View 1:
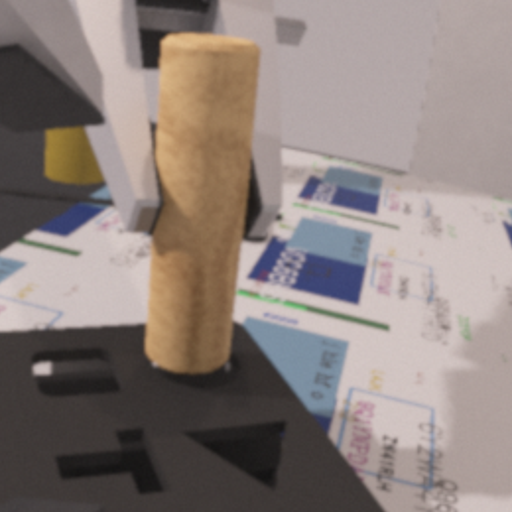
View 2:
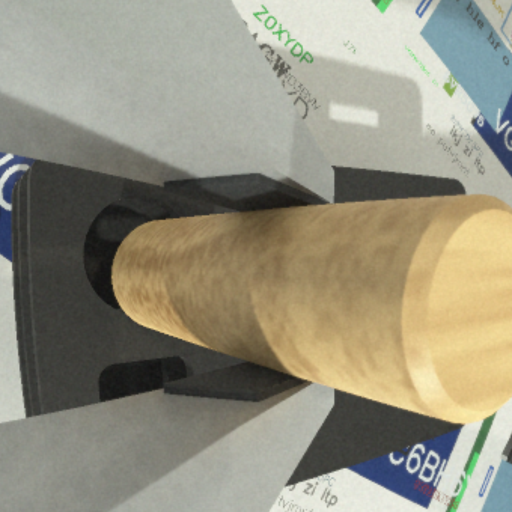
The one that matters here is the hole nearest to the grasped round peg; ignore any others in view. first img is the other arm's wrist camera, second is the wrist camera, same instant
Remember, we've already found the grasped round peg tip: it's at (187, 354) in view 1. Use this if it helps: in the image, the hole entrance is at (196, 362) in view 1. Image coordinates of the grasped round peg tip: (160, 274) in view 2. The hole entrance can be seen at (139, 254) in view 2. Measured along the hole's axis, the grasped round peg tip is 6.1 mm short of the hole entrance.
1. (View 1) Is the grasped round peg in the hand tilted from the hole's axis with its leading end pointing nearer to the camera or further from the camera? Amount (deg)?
Further, 1.0°

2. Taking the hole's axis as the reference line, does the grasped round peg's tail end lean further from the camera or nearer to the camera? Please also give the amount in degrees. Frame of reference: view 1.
Nearer, 1.0°

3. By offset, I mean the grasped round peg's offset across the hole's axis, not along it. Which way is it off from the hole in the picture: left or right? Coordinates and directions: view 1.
Left

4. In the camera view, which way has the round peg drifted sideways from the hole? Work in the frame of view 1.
To the left

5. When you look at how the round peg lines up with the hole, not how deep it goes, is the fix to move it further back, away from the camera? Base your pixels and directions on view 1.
Yes

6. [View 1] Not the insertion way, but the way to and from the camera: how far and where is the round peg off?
5.7 mm too close to the camera

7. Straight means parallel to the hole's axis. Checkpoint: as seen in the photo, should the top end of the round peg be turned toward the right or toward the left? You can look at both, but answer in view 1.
right

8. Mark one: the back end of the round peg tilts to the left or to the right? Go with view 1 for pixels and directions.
left
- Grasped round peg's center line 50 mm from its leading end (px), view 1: (197, 223)
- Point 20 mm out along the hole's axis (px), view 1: (203, 314)
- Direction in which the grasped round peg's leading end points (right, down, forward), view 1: [-0.05, 0.88, 0.48]
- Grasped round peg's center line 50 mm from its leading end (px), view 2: (250, 284)
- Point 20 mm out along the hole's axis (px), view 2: (165, 252)
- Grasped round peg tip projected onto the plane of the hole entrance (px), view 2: (152, 274)
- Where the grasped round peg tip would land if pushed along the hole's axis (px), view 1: (185, 369)
